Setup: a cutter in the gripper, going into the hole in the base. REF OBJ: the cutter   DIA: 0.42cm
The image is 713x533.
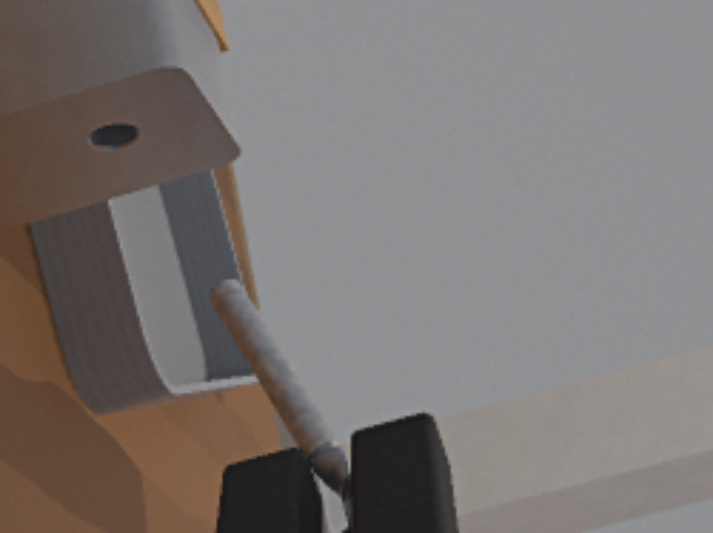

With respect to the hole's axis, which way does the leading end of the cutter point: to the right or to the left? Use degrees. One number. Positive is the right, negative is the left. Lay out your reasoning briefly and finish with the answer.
Leading end at x=223, y=289
30 mm back along its center line: x=343, y=484
If it were straight, that would be at x=271, y=529
The difference has a component of 76.4 px to the right
At about 8.93 px/mm, that's 76.4 / 8.93 = 8.6 mm
Its rear end leans asin(8.6 / 30) = 17° that way, so its leading end points to the left
Final answer: -17
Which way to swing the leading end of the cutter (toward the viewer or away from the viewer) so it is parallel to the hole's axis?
Toward
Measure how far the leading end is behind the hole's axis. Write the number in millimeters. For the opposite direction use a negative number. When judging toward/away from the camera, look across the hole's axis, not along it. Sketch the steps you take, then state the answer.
Leading end at x=223, y=289, hole at x=114, y=137
Gap along the axis ≈ 20.5 mm
Pushed straight in, it lands at x=192, y=140
Its miss has a component of 16.7 px away from the viewer
Scale that way ≈ 3.83 px/mm
Offset = 16.7 / 3.83 = 4.4 mm
Final answer: +4.4
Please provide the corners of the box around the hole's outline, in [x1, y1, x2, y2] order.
[89, 124, 138, 149]
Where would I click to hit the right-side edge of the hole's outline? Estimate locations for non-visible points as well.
x=138, y=132
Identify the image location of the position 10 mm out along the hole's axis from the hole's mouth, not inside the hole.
x=127, y=210
